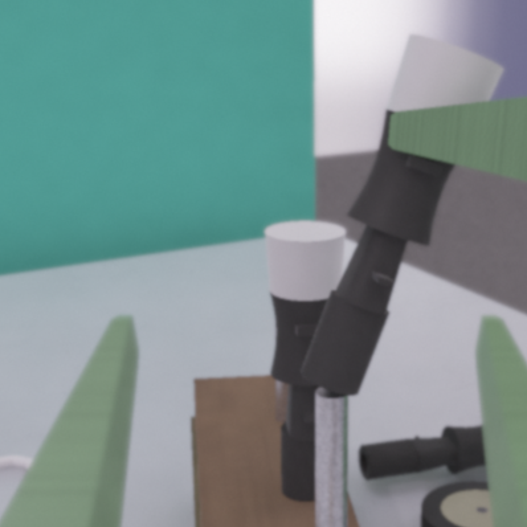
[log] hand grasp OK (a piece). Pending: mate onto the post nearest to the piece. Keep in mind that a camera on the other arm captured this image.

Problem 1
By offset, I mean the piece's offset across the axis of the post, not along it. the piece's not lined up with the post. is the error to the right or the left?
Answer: to the left
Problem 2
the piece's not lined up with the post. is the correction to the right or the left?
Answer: to the right
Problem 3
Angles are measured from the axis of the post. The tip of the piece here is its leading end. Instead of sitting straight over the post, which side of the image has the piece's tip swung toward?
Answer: Left
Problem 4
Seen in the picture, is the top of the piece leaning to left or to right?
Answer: right
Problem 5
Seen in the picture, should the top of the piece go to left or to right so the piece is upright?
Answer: left
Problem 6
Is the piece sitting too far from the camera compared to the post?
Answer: No
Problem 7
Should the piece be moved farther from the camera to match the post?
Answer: Yes
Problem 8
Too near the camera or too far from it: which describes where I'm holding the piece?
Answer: Too near the camera.
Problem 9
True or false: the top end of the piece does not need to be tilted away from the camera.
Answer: True
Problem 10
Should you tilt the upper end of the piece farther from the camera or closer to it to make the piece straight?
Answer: closer
